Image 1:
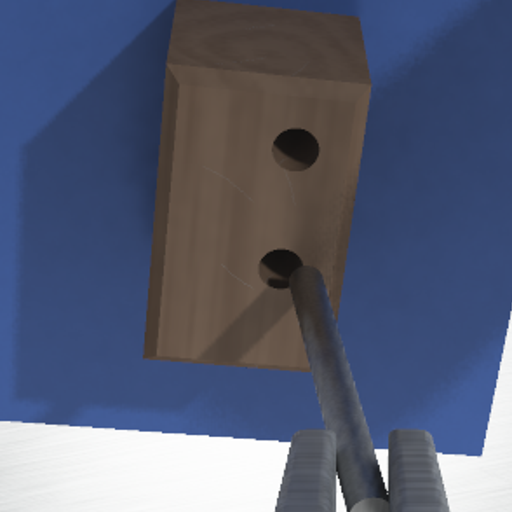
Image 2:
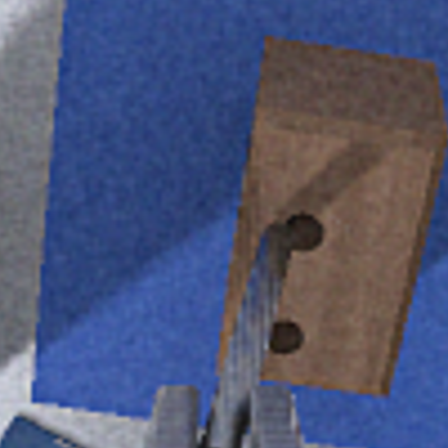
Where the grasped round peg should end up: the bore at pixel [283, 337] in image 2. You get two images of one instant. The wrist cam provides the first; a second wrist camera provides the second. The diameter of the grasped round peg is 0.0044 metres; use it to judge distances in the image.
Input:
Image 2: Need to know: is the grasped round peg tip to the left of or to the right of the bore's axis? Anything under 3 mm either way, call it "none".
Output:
none
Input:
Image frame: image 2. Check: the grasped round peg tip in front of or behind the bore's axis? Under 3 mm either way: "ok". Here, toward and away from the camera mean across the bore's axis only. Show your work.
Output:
Image 2: tip at (278, 236), bore at (283, 337)
Image 1: tip at (305, 281), bore at (295, 150)
Let g be the gap along the axis, d the offset away from image 2's camera, and s the offset to the right in image 2
s ≈ -1.3 mm
In image 2 it looks -13.2 mm out along the axis: 0.55 g + 0.84 d + 0.01 s = -13.2
In image 1 it looks 16.8 mm out along the axis: 0.41 g - 0.91 d - 0.04 s = 16.8
Solving: g = 2.4 mm, d = -17.3 mm
Final answer: in front
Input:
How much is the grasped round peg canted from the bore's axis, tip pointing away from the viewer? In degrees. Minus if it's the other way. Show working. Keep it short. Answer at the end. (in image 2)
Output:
If it were straight, the grasped round peg would be seen about 29° from end-on
It's seen about 30° from end-on
Its tail end leans 30 - 29 = 1° away from the viewer, so its tip points toward the viewer
Final answer: -1
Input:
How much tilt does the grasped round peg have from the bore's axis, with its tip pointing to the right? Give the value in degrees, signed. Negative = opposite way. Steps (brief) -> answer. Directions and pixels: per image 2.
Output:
Tip at (278, 236)
30 mm back along its center line: (243, 364)
If it were straight, that would be at (271, 365)
The difference has a component of 27.8 px to the left
At about 8.78 px/mm, that's 27.8 / 8.78 = 3.2 mm
Its tail end leans asin(3.2 / 30) = 6° that way, so its tip points to the right
Final answer: 6
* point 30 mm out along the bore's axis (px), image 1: (301, 265)
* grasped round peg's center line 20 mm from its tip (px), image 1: (328, 363)
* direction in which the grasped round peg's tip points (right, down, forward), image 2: [0.17, -0.45, 0.88]
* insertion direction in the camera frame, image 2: [0.06, -0.45, 0.89]
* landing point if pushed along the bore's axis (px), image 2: (279, 228)
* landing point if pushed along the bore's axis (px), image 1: (305, 272)
